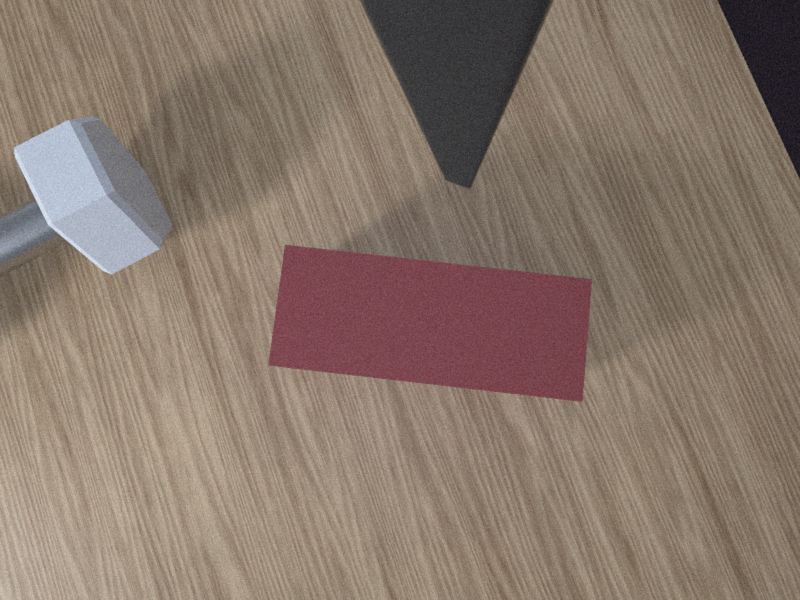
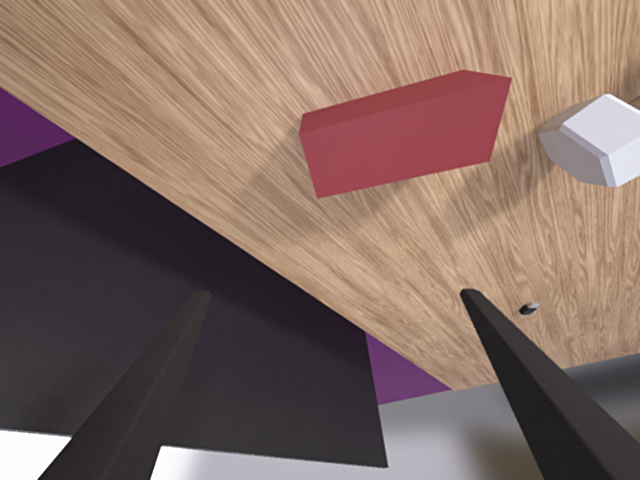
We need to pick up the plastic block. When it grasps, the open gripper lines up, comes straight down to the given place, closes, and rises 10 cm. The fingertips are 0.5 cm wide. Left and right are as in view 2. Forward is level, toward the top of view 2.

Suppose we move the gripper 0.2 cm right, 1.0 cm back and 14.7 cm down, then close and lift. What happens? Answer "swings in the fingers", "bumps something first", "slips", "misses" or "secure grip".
slips

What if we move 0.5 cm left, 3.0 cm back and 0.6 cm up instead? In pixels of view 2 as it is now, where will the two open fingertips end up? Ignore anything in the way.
[215, 340] and [432, 338]

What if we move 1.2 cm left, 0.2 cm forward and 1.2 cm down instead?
[192, 270] and [425, 268]

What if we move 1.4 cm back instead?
[220, 311] and [448, 309]

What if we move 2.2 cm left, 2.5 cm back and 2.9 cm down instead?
[203, 278] and [384, 277]
